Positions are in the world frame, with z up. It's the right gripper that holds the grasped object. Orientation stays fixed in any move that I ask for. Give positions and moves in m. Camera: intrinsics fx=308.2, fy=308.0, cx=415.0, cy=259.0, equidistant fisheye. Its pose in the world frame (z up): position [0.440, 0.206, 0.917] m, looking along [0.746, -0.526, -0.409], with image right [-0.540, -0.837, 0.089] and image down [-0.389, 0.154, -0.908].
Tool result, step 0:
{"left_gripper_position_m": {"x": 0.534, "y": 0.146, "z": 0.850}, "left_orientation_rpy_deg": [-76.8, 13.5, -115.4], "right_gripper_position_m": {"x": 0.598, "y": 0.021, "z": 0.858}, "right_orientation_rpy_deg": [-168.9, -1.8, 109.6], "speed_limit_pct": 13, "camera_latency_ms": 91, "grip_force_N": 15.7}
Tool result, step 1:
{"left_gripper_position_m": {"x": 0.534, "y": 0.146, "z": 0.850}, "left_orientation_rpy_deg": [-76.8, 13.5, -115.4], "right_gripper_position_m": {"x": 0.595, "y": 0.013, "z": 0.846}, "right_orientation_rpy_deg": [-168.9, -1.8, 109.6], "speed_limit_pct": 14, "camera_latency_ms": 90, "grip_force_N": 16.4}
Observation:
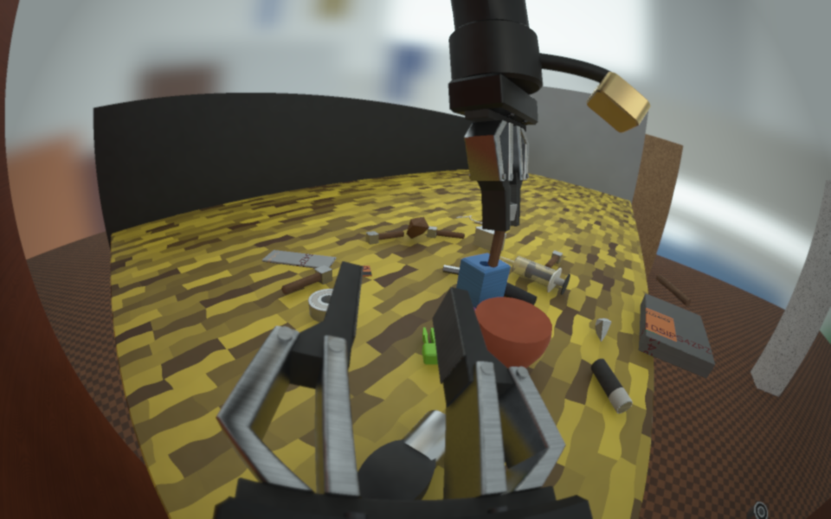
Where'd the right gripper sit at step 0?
{"x": 0.598, "y": 0.021, "z": 0.858}
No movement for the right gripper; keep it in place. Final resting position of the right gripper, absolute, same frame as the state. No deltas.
{"x": 0.595, "y": 0.013, "z": 0.846}
